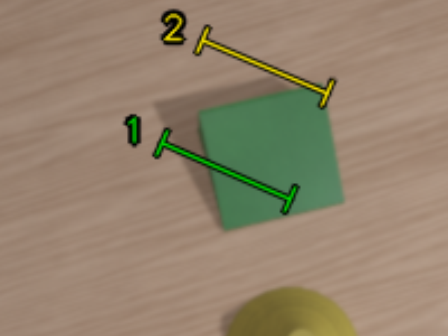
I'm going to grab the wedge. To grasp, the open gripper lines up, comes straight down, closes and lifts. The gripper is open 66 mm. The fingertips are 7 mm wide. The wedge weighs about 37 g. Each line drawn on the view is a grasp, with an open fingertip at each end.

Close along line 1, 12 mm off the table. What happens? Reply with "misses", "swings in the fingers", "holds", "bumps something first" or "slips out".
slips out
